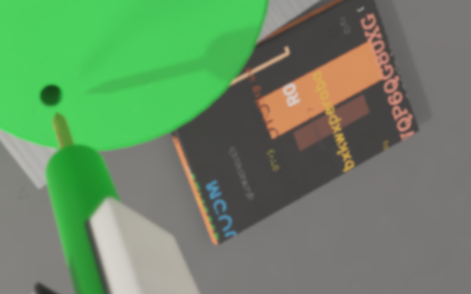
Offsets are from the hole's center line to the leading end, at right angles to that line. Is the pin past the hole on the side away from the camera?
Yes
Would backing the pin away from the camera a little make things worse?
Yes
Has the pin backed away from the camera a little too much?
Yes
